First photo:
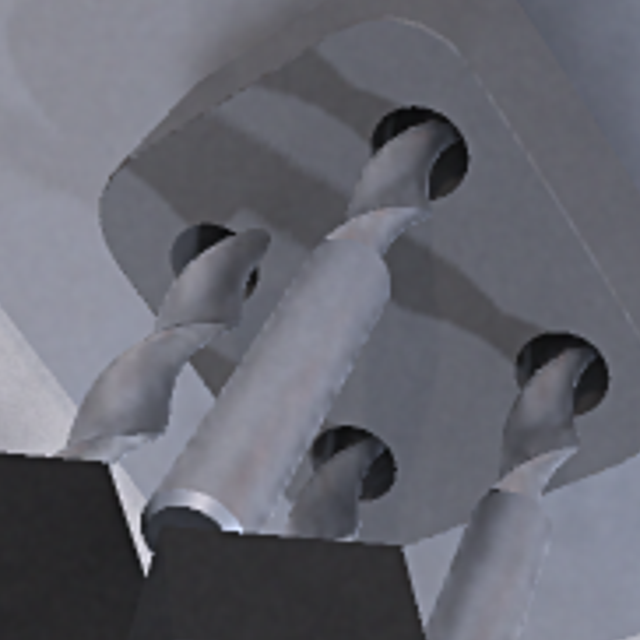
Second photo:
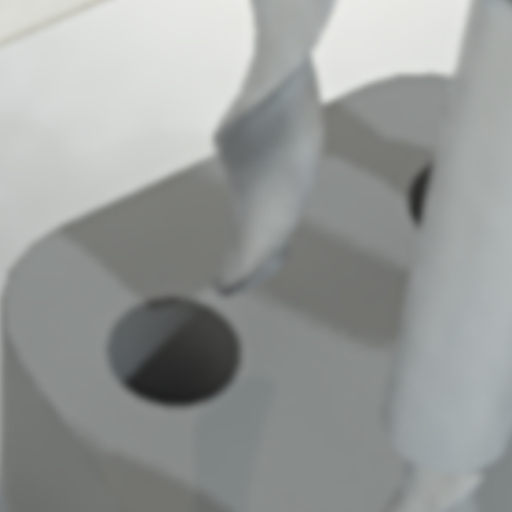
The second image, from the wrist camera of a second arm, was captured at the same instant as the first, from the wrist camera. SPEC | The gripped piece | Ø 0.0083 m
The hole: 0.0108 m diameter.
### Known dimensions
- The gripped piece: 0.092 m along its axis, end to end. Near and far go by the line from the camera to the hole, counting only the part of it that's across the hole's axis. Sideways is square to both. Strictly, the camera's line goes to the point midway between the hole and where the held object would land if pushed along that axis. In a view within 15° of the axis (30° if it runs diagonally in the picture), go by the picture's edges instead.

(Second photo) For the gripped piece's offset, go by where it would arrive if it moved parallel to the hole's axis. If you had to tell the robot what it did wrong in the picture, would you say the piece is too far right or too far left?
I'd say it's too far right.
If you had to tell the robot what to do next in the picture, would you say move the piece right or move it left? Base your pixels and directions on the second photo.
I'd say move it left.
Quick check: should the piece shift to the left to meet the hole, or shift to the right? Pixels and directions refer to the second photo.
It should shift to the left.
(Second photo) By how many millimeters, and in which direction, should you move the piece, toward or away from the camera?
5.5 mm toward the camera
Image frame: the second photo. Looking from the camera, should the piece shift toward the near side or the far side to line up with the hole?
Near side
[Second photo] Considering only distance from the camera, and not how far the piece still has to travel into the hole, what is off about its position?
It is too far from the camera
